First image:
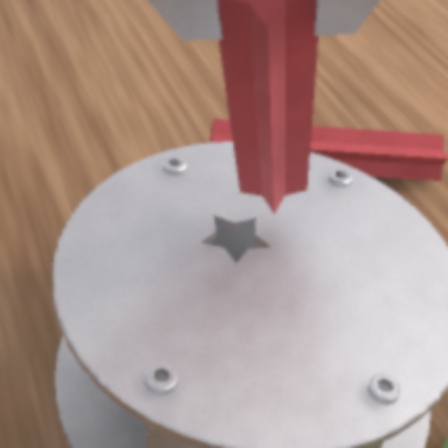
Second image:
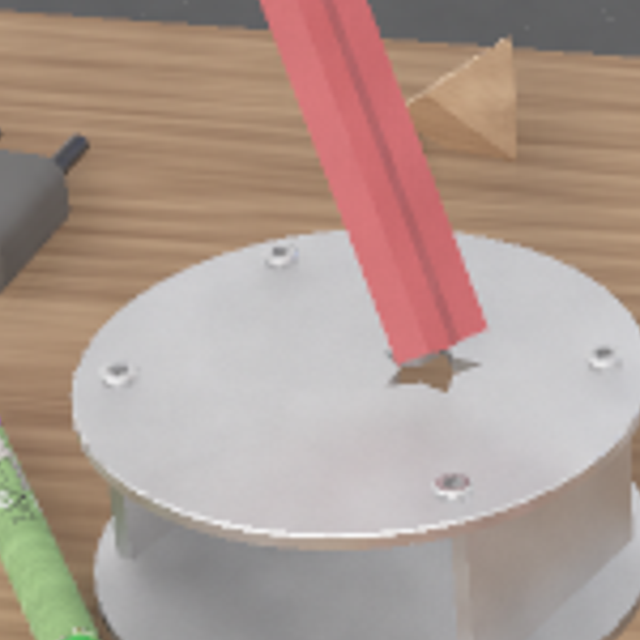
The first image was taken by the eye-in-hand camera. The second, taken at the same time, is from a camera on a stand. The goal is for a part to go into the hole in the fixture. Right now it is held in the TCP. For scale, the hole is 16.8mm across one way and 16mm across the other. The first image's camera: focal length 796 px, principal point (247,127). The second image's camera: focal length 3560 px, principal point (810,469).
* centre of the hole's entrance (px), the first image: (235,236)
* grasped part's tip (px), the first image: (273,181)
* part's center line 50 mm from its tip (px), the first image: (269,78)
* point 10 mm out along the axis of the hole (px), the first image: (240,204)
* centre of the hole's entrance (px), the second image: (428,367)
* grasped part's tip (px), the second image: (439,346)
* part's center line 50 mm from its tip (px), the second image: (328,49)
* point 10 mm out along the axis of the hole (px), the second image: (425,315)
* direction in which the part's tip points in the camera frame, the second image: [0.33, 0.93, 0.17]
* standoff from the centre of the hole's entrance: 11 mm
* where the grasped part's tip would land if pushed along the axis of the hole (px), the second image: (442,403)
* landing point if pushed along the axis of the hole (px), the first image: (267,215)
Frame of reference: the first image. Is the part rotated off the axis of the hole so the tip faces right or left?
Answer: right
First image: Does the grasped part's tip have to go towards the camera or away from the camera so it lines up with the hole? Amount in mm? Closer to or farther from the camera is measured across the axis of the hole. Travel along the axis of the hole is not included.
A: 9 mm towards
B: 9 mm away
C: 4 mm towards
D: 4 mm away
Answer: A
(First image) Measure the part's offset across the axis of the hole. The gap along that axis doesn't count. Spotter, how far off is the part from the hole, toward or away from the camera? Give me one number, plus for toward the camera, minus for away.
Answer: -9 mm
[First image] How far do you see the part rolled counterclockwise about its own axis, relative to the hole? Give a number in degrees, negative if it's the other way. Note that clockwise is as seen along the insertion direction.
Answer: 0
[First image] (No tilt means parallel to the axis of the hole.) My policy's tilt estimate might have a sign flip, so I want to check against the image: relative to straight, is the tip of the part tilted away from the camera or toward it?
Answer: The tip is tilted away from the camera.
